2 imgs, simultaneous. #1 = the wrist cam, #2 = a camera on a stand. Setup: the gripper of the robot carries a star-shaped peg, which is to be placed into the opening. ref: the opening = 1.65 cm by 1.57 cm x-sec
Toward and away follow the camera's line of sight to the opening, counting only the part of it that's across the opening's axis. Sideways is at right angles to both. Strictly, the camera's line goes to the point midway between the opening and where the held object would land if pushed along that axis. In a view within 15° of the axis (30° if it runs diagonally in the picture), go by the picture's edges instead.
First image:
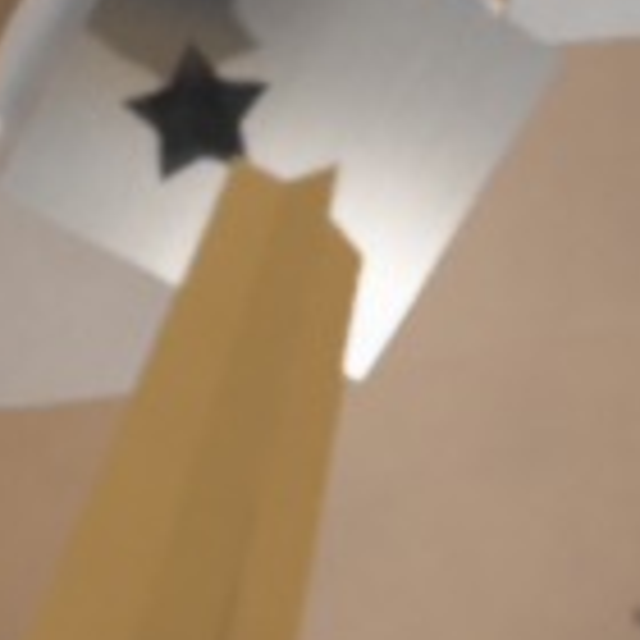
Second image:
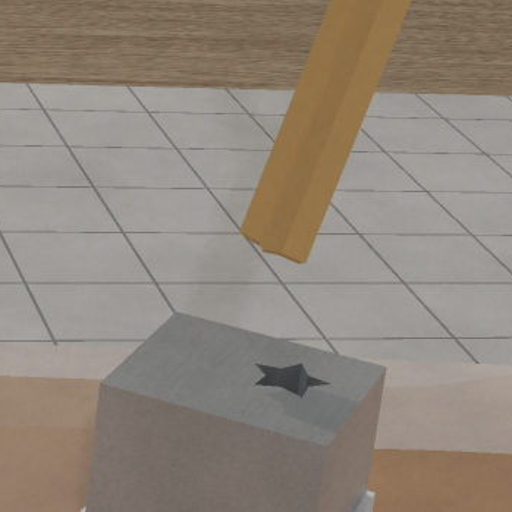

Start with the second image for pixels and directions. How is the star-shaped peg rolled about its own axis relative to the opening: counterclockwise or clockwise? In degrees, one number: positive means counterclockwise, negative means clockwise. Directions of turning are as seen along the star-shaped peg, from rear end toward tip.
29
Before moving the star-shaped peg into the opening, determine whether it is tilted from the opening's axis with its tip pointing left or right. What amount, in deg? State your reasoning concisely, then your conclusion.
Tip at (275, 250)
50 mm back along its center line: (367, 18)
If it were straight, that would be at (308, 10)
The difference has a component of 60.0 px right
At about 5.16 px/mm, that's 60.0 / 5.16 = 11.6 mm
Its rear end leans asin(11.6 / 50) = 13° that way, so its tip points left
So: Left, 13 degrees
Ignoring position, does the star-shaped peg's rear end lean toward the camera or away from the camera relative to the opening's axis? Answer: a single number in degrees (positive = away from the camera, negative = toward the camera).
9
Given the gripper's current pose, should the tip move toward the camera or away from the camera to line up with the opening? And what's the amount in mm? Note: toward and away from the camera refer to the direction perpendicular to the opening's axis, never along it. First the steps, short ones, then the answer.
The second image: tip at (275, 250), opening at (288, 378)
The first image: tip at (285, 221), opening at (198, 116)
Let g be the gap along the axis, d the offset away from the second image's camera, and s the offset to the right in the second image
s ≈ -6.3 mm
In the second image it looks 24.8 mm out along the axis: 0.91 g + 0.42 d = 24.8
In the first image it looks 12.0 mm out along the axis: 0.25 g + 0.78 d - 0.58 s = 12.0
Solving: g = 26.2 mm, d = 2.3 mm
So: Toward, 2.3 mm
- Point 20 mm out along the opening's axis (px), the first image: (218, 165)
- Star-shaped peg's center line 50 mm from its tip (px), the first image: (191, 519)
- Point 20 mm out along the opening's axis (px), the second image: (301, 287)
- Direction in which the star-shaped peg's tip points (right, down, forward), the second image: [-0.35, 0.92, 0.17]
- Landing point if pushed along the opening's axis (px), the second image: (258, 369)
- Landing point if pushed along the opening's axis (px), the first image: (249, 149)
